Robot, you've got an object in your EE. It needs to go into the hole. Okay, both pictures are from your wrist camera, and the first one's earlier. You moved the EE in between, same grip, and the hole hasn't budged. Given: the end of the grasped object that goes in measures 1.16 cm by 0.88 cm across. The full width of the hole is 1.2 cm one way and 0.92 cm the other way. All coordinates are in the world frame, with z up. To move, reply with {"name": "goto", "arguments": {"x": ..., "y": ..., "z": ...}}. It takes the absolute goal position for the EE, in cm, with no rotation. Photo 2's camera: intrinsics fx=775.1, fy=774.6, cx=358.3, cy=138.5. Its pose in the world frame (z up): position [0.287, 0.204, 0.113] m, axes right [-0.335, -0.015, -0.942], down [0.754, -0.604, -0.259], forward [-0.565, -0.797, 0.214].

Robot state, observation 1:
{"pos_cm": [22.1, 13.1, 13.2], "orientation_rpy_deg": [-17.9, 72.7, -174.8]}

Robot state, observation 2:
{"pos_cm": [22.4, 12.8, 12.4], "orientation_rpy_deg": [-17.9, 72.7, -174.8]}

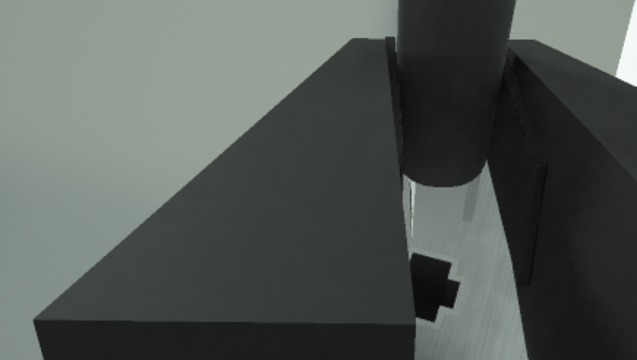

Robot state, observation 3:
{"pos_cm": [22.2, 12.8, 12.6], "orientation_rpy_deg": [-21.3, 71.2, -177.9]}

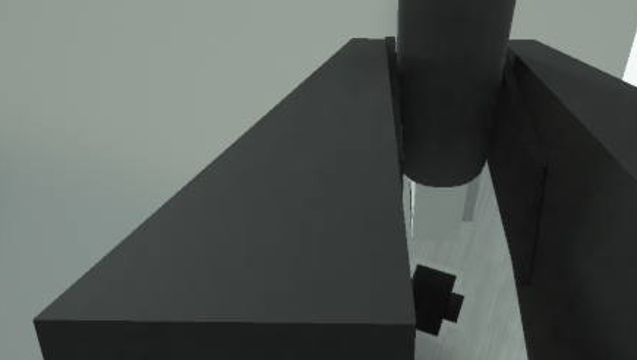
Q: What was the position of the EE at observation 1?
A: [22.1, 13.1, 13.2]
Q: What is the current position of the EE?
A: [22.2, 12.8, 12.6]
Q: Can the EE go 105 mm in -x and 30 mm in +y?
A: {"name": "goto", "arguments": {"x": 11.7, "y": 15.8, "z": 12.6}}
